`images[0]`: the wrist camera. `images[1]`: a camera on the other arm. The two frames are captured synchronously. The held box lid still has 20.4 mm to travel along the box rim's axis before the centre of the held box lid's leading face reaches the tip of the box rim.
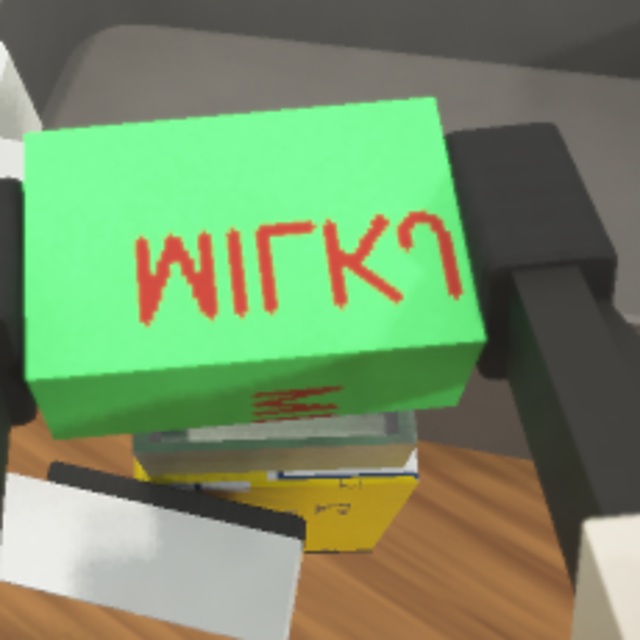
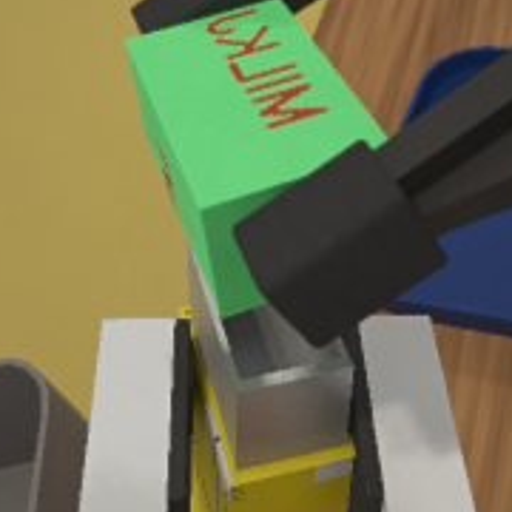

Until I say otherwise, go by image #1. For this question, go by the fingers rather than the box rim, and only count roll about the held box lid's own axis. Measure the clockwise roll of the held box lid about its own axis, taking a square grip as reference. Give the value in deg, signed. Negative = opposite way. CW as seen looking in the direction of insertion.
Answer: 0

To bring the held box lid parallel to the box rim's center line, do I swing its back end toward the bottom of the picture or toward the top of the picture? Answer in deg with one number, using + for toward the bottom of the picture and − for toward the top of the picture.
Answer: 7

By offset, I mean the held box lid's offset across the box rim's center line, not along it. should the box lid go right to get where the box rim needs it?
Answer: yes

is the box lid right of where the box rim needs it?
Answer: no

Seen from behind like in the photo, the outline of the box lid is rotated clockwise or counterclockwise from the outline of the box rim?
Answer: counterclockwise

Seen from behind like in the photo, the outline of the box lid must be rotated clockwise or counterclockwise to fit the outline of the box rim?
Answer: clockwise

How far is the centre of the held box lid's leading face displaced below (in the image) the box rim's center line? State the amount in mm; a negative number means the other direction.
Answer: -1

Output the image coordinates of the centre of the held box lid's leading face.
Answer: x=242, y=307

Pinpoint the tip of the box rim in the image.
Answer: x=269, y=370

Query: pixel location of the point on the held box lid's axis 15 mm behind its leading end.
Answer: x=241, y=235

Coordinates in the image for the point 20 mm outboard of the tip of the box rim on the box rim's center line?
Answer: x=266, y=321

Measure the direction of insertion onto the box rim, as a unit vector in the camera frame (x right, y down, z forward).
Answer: [0.08, 0.43, 0.90]

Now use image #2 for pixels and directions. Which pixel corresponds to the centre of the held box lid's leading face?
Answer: x=260, y=193

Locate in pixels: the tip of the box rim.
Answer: x=263, y=295

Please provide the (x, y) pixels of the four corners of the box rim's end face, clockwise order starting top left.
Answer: x=186, y=234, x=286, y=215, x=353, y=366, x=235, y=393

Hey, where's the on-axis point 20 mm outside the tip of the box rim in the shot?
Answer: x=265, y=183

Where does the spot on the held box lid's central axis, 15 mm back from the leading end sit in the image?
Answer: x=245, y=94

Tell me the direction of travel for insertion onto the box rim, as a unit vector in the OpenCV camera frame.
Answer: [0.01, 0.83, 0.56]

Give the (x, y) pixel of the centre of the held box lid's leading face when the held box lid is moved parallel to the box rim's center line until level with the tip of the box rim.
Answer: x=259, y=308

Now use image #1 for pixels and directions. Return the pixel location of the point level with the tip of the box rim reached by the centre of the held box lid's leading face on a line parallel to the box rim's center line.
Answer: x=248, y=358

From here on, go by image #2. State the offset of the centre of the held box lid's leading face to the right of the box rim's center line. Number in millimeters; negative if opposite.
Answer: -1
